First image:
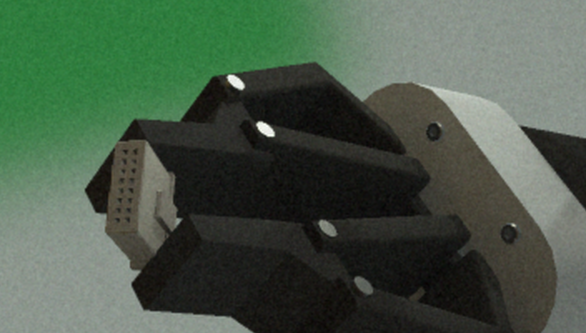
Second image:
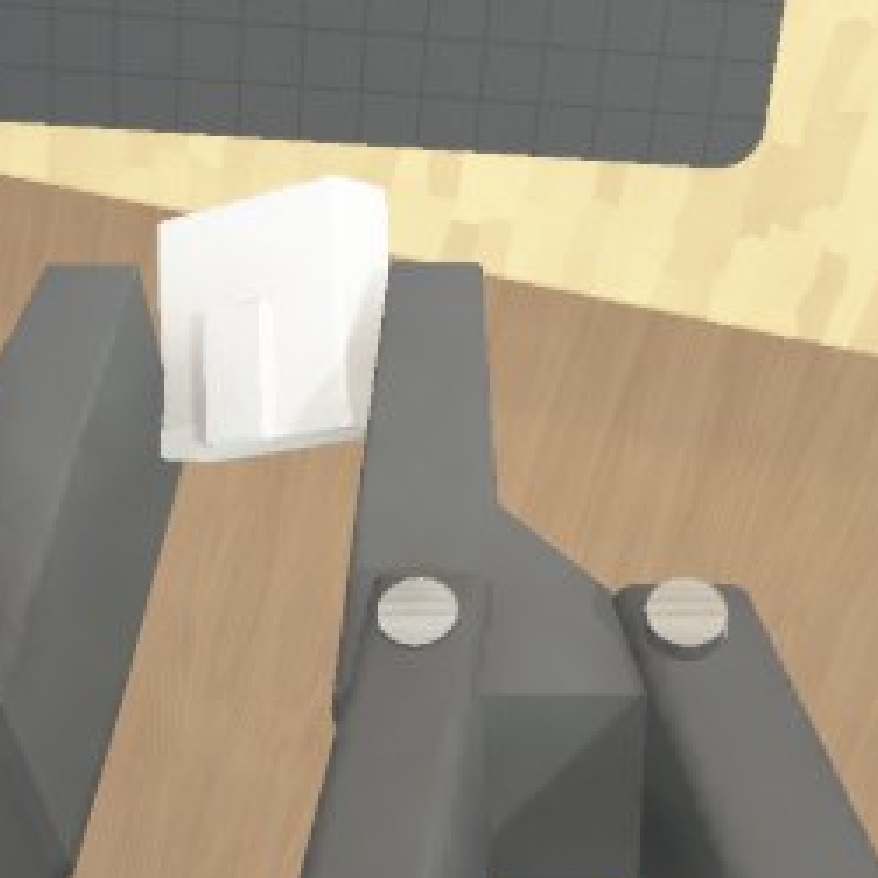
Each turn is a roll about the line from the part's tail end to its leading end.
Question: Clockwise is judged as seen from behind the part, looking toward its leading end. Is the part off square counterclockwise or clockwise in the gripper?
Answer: Counterclockwise
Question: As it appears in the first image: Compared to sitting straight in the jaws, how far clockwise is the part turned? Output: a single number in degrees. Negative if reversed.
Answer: 32
